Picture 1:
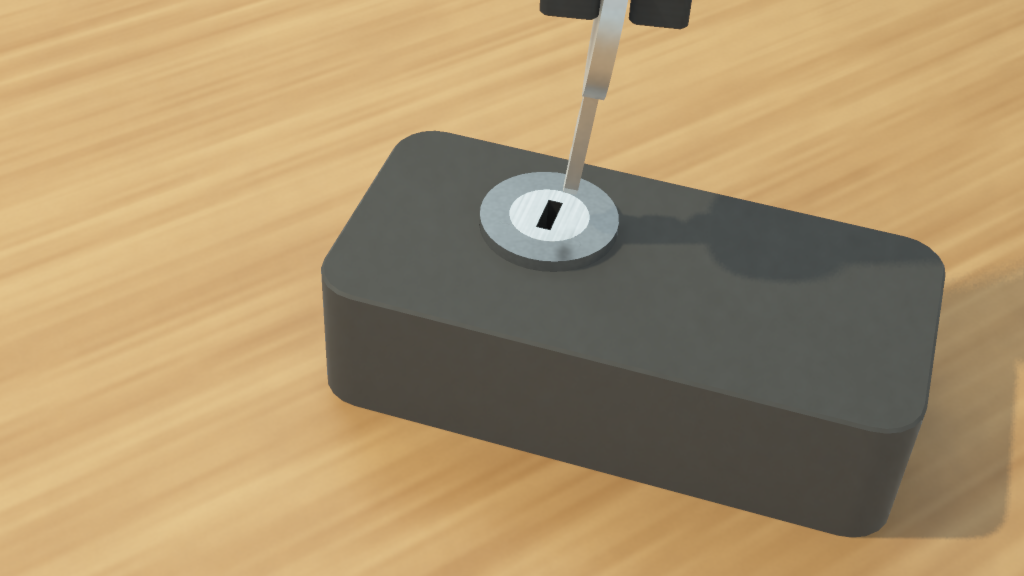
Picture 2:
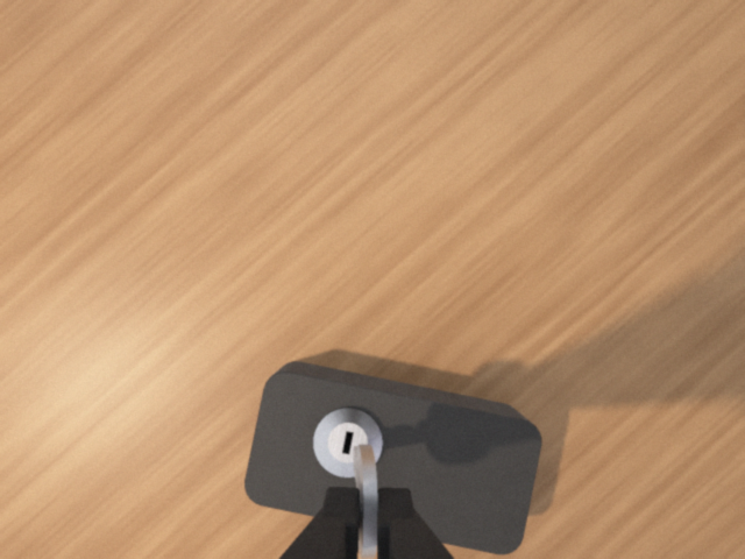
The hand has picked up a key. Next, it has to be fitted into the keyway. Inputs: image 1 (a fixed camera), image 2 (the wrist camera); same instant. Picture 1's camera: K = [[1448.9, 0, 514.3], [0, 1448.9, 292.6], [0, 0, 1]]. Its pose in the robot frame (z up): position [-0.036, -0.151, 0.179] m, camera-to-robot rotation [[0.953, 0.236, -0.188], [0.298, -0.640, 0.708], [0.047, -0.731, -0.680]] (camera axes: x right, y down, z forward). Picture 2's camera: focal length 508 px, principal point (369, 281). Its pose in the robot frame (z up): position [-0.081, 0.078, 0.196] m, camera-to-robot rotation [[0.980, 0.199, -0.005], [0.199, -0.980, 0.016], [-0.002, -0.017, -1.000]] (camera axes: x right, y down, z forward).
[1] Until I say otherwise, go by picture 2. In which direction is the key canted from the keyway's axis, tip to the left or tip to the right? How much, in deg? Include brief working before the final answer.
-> Tip at (356, 452)
30 mm back along its center line: (364, 490)
If it were straight, that would be at (352, 488)
The difference has a component of 11.4 px to the right
At about 3.86 px/mm, that's 11.4 / 3.86 = 3.0 mm
Its rear end leans asin(3.0 / 30) = 6° that way, so its tip points to the left
Answer: left, 6°

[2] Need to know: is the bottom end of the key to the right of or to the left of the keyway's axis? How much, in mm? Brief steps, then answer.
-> Tip at (356, 452), keyway at (347, 442)
Gap along the axis ≈ 6.6 mm
Pushed straight in, it lands at (356, 445)
Its miss has a component of 9.3 px to the right
Scale that way ≈ 3.02 px/mm
Offset = 9.3 / 3.02 = 3.1 mm
Answer: right, 3.1 mm

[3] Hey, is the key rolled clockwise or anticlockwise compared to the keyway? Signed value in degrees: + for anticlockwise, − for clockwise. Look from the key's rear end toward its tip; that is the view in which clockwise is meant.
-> 11

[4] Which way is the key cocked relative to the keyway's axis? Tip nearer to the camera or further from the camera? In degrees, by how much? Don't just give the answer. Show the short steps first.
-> If it were straight, the key would be seen about 18° from end-on
It's seen about 19° from end-on
Its rear end leans 19 - 18 = 1° further from the camera, so its tip points nearer to the camera
Answer: nearer, 1°
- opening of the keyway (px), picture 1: (549, 215)
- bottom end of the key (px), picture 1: (570, 189)
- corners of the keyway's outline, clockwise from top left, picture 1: (548, 199), (563, 203), (550, 230), (535, 227)
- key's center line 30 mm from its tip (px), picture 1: (604, 34)
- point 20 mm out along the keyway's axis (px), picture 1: (557, 115)
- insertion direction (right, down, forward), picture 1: [-0.05, 0.73, 0.68]
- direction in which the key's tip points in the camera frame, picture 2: [-0.09, 0.00, 1.00]
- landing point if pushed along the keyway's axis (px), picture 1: (567, 220)

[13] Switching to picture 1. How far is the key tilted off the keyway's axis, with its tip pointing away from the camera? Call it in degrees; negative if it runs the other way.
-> 1
